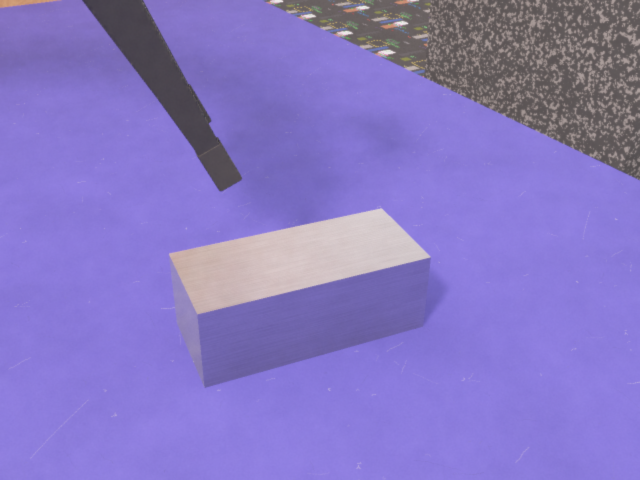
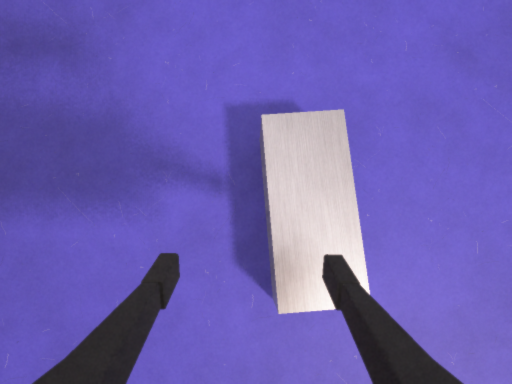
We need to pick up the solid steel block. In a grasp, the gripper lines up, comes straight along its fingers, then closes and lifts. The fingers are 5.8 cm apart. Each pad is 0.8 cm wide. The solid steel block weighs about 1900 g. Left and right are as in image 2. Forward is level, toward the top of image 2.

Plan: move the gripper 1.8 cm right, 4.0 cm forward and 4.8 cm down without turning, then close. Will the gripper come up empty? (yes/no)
yes

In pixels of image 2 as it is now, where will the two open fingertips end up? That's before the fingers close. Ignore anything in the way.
[232, 191] and [330, 192]

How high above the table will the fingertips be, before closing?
3.7 cm

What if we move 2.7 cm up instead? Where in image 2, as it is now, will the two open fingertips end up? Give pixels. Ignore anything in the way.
[158, 271] and [343, 273]

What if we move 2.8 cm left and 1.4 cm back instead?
[107, 301] and [254, 302]

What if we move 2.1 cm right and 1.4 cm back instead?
[232, 302] and [377, 302]

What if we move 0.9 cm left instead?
[157, 265] and [300, 266]
